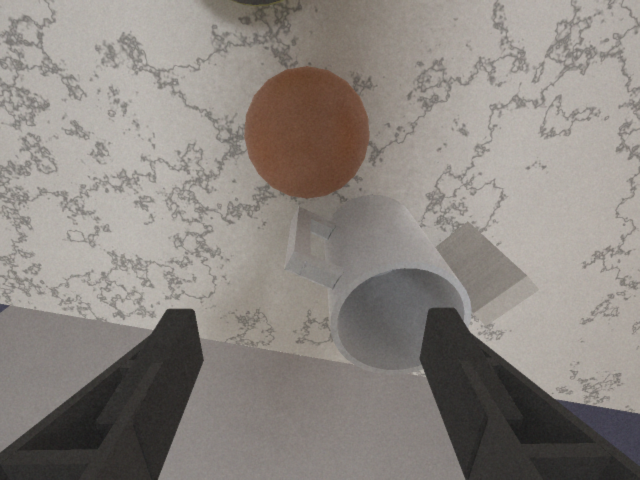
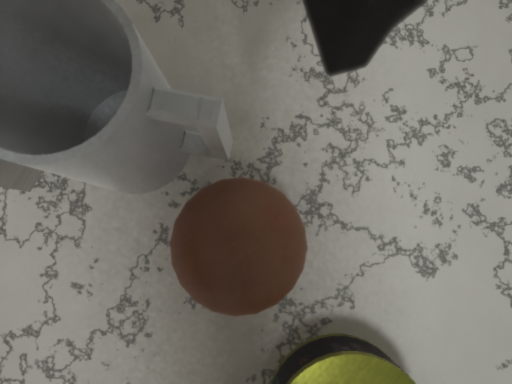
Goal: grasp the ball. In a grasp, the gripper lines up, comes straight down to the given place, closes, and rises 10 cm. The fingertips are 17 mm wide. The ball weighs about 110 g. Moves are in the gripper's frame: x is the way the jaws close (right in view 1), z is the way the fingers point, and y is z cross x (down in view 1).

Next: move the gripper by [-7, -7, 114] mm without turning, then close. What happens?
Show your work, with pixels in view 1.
Open fingertips: [245, 192] and [356, 192]
Their height above the table: 44 mm
Way in: clear.
The fingers overlap it by 18 mm from their tips.
They meet a corner or a slope.
That's too steep for friction to hold.
Answer: It slips out as the fingers close.
